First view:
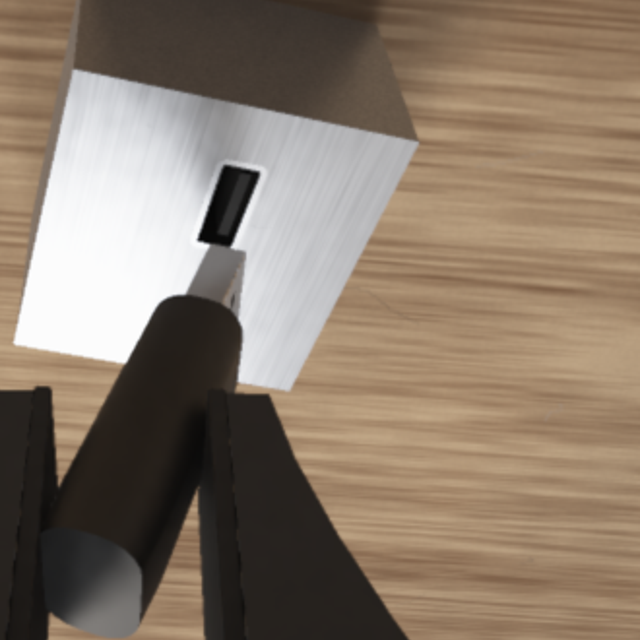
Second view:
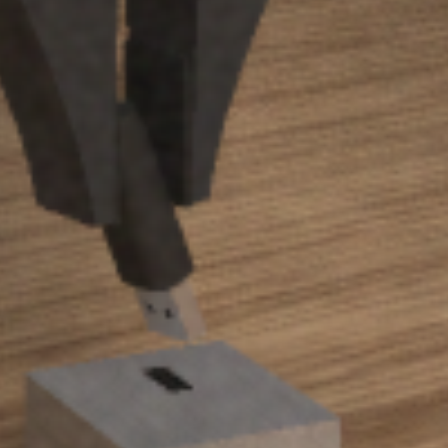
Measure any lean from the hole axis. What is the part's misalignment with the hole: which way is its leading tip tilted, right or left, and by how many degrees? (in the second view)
Right, 17 degrees

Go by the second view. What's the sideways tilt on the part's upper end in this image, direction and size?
Left, 17°

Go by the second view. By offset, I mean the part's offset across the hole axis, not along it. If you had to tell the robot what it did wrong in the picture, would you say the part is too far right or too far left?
I'd say it's too far right.

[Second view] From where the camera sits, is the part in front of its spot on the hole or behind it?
in front

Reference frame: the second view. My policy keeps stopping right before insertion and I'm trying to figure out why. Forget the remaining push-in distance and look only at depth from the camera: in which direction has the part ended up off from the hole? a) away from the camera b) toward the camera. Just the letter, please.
b

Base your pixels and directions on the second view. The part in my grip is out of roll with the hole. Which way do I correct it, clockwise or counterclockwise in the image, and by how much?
Clockwise, by 13°.

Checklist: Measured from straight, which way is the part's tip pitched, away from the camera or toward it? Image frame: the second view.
The tip is pitched 8° away from the camera.

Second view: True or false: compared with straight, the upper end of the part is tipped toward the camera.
True

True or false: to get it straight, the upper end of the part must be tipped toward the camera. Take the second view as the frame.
False
